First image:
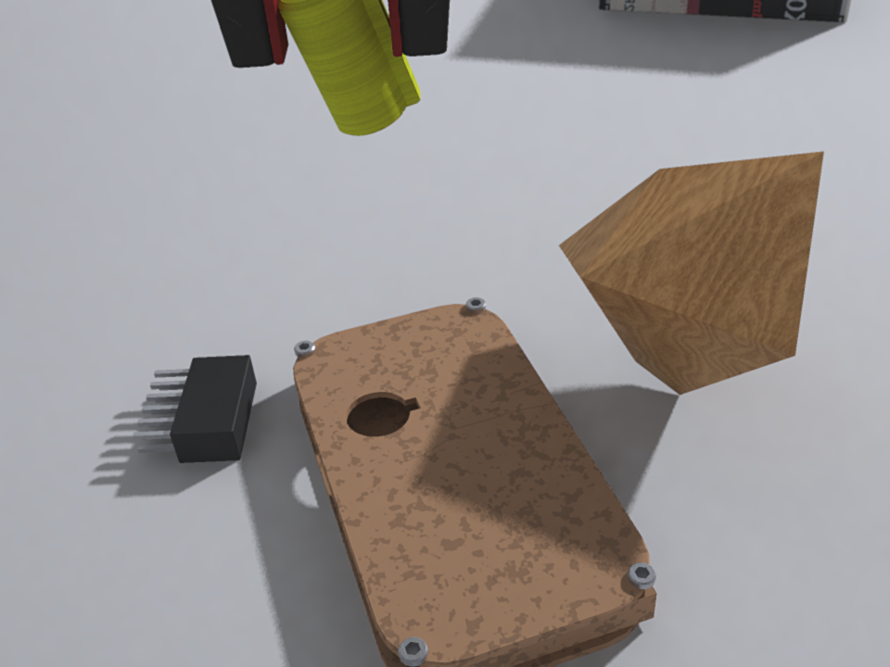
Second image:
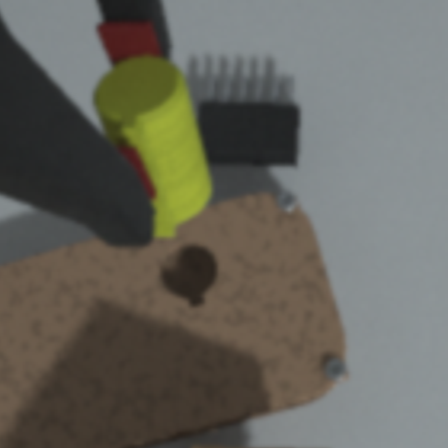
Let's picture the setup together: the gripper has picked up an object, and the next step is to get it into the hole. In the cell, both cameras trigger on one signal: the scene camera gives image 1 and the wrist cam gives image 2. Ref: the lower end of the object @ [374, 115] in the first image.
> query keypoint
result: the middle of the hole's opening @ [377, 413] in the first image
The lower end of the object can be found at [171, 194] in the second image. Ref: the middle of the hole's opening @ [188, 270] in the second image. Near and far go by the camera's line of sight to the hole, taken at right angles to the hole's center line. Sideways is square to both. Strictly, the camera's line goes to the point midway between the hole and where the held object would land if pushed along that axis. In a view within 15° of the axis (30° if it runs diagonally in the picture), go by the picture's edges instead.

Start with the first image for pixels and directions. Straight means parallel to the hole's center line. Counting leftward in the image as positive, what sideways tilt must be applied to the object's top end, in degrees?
-16.7°
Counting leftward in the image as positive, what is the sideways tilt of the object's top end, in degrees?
16.7°
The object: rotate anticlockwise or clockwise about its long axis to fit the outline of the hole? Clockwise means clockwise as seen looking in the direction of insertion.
anticlockwise
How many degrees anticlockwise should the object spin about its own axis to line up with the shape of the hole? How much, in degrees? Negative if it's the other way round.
17.3
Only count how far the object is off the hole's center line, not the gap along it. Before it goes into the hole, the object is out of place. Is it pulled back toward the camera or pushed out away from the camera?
Pushed out
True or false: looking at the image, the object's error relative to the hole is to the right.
True
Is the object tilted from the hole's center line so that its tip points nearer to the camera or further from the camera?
further
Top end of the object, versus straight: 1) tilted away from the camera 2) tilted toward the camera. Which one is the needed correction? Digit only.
1
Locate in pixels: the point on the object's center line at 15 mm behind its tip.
[346, 55]
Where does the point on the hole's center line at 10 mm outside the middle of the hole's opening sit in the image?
[373, 385]
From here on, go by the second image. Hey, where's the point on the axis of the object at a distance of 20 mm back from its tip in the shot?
[150, 128]
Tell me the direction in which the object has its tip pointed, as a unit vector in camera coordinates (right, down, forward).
[0.06, 0.49, 0.87]
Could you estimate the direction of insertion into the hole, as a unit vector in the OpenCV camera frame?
[0.00, 0.22, 0.97]
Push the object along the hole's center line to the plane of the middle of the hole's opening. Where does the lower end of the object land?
[214, 295]
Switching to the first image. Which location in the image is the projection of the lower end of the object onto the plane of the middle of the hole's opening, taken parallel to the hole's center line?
[406, 391]
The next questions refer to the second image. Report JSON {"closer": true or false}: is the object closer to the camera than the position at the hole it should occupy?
{"closer": true}
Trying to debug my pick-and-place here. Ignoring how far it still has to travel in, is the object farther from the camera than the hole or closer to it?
Closer
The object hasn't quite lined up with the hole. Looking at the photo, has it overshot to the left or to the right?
It has overshot to the right.
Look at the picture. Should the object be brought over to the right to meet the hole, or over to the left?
left
